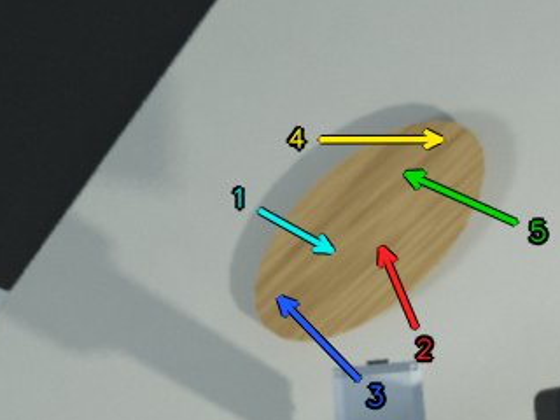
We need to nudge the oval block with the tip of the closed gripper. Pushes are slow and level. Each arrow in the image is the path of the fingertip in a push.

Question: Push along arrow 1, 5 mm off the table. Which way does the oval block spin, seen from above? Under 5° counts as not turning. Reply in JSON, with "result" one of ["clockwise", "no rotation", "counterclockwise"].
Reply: {"result": "counterclockwise"}
